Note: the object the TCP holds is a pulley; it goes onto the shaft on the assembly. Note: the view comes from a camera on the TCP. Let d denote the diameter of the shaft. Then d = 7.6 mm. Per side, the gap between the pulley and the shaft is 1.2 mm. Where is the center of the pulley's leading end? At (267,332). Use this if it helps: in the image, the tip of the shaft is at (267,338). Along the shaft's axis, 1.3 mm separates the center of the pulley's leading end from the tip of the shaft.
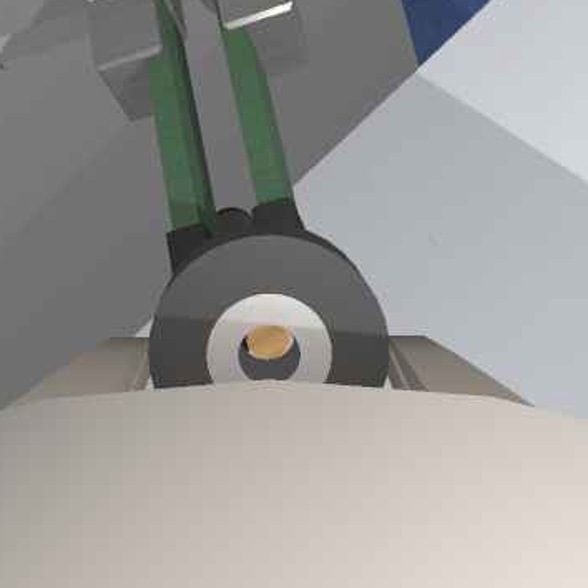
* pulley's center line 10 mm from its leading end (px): (268,346)
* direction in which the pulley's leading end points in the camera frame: [-0.02, -0.22, 0.98]
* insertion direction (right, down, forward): [-0.09, -0.23, 0.97]
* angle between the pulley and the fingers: 2 degrees
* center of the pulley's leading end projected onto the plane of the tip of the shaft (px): (266,330)
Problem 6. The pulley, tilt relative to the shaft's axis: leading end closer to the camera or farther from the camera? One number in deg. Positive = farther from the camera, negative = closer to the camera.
+2
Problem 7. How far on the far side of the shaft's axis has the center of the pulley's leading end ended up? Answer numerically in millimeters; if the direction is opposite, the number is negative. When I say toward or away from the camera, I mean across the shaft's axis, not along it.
-1.6
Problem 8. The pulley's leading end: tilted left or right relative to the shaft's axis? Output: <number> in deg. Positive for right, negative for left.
+3
